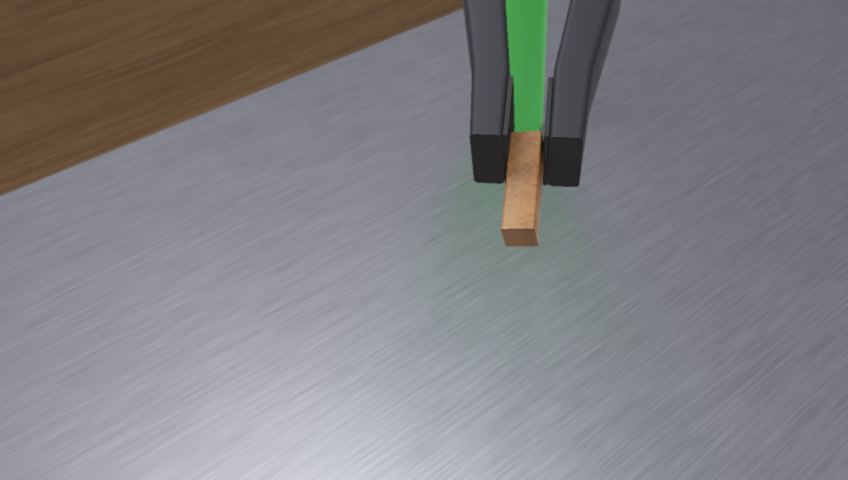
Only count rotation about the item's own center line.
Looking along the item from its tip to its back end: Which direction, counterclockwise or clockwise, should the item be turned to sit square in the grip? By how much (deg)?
clockwise, 7°

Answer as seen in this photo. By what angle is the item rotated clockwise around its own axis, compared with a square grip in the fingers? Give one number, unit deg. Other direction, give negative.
-7
